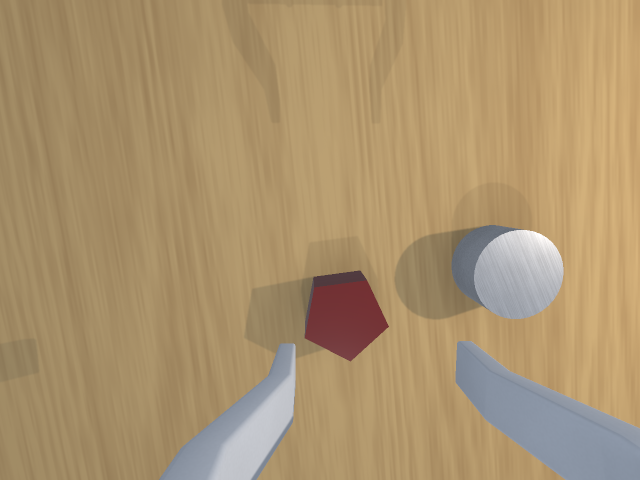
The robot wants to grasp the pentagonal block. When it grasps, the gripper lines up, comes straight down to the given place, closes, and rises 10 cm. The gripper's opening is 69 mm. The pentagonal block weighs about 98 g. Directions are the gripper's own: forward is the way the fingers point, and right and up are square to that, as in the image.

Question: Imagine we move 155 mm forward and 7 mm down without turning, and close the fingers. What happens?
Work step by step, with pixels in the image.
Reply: Open fingertips: [301, 289] and [383, 288]
Their height above the table: 10 mm
Way in: clear.
The fingers overlap it by 28 mm from their tips.
Width at the pads: 54 mm
Once gripped, the pads press on it about 20° from head-on.
Weight: about 98 g
Center of mass: [342, 311], 17 mm horizontally from the middle of where it's gripped
The pads can hold that.
Answer: It's held firmly, and lifts cleanly.
